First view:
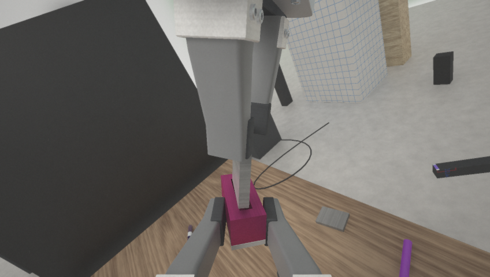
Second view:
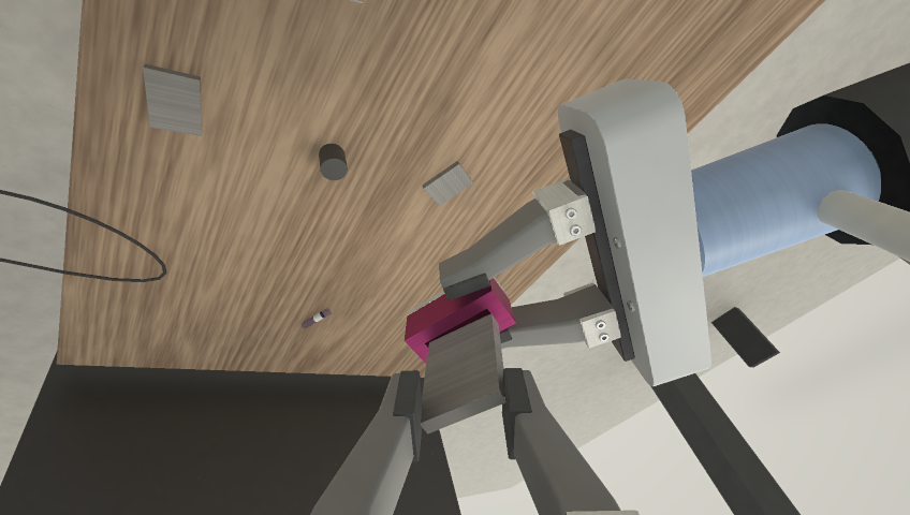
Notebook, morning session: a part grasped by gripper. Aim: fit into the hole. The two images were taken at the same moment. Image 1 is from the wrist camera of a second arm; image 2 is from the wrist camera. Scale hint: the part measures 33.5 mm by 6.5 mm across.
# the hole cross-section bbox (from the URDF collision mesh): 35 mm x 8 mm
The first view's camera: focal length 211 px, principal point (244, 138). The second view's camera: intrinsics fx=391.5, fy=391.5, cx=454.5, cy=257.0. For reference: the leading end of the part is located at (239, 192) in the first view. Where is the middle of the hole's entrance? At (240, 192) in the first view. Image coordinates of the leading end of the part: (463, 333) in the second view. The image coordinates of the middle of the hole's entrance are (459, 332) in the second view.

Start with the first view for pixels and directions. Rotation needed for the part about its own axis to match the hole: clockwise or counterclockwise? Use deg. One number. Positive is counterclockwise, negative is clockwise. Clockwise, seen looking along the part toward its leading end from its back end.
3

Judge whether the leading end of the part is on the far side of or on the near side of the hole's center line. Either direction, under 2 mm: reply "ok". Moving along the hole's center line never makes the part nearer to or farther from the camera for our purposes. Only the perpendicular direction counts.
ok

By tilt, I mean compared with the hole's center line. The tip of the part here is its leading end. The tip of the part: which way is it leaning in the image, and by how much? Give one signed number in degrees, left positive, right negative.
3°

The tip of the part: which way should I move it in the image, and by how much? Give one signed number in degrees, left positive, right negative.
-3°

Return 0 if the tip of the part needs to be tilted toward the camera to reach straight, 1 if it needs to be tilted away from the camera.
1

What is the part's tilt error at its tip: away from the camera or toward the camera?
The tip is off by 3° toward the camera.

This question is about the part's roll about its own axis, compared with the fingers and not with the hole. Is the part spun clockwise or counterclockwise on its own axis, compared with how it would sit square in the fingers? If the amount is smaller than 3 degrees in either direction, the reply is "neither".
Counterclockwise

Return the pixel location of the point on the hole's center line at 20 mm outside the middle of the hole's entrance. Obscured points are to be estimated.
(240, 166)

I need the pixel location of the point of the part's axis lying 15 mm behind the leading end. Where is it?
(240, 172)

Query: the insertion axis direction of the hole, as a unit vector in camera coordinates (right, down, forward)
[0.01, 0.92, 0.39]

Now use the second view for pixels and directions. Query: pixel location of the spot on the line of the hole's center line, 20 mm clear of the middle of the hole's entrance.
(461, 361)

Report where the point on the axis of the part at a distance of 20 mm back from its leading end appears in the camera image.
(462, 362)

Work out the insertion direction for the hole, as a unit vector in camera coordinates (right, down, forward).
[-0.04, -0.46, 0.89]

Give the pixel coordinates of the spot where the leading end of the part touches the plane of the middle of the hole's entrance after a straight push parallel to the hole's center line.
(463, 331)

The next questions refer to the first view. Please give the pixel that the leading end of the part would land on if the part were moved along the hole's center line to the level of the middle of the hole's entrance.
(239, 193)
